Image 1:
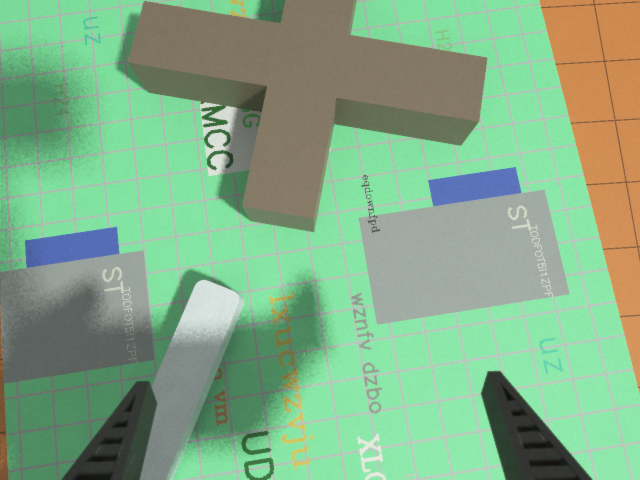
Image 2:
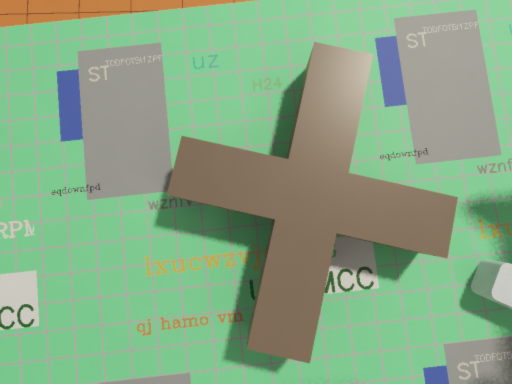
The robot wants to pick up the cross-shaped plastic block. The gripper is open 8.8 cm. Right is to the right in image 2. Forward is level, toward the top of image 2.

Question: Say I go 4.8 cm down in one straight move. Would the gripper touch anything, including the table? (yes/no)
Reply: no
